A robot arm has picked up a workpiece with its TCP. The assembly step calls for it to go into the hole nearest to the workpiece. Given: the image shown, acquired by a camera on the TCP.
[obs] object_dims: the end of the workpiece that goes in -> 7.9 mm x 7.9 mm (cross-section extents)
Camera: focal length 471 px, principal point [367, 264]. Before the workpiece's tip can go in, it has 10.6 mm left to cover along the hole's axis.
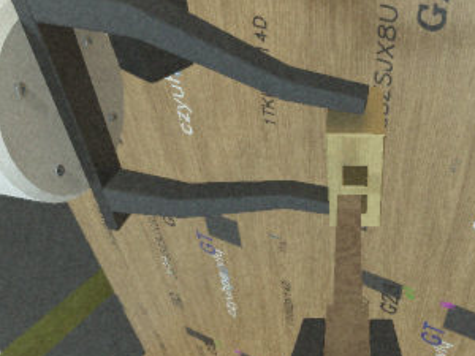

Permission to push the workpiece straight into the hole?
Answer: Not yet. Swing the workpiece's tail end 3° away from the camera, pivoting on its leading end. Move the workpiece 0.20 cm right and 0.34 cm towards the camera. Then push it straight in.
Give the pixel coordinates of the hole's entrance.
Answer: [355, 176]
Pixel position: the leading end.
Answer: [349, 203]
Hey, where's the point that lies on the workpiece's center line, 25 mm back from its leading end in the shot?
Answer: [348, 251]
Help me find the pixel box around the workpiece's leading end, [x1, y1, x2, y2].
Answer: [337, 193, 360, 212]
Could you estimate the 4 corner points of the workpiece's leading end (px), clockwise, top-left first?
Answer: [337, 193], [360, 194], [360, 212], [337, 212]
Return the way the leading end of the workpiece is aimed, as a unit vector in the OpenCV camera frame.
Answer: [-0.02, -0.70, 0.72]
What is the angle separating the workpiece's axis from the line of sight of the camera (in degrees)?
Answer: 37°
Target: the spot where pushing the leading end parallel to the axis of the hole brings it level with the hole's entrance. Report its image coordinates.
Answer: [349, 184]
